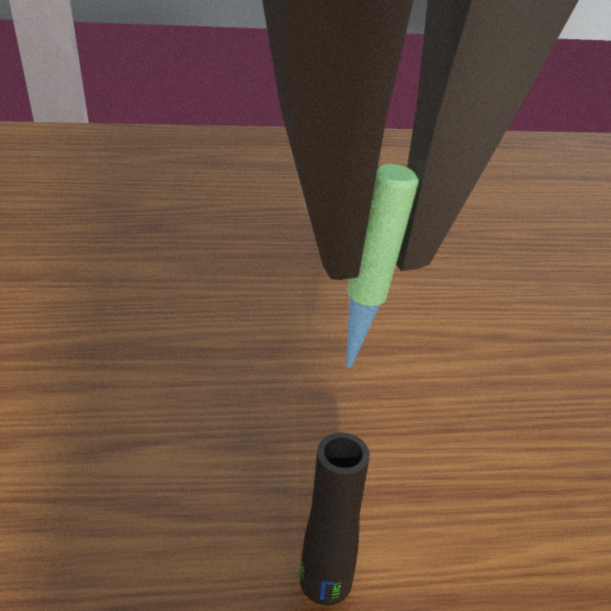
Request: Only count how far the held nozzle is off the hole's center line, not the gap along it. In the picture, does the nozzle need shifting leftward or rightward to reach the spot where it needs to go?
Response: It needs shifting rightward.
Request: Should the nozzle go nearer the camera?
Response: Yes
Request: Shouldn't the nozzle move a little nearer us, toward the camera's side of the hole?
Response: Yes
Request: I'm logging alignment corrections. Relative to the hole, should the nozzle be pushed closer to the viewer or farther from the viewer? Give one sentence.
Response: It should be pushed closer to the viewer.
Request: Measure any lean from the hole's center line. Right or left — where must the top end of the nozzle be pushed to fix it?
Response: It must be pushed to the left.
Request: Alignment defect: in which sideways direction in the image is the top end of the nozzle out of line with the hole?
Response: Right
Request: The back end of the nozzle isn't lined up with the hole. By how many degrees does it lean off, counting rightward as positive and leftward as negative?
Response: +5.0°
